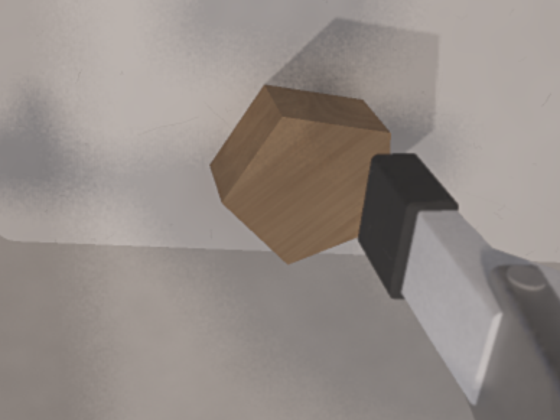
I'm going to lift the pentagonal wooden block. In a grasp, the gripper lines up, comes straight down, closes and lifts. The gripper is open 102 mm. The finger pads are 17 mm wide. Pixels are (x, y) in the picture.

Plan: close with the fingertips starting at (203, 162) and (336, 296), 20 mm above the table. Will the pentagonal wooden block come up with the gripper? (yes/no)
yes
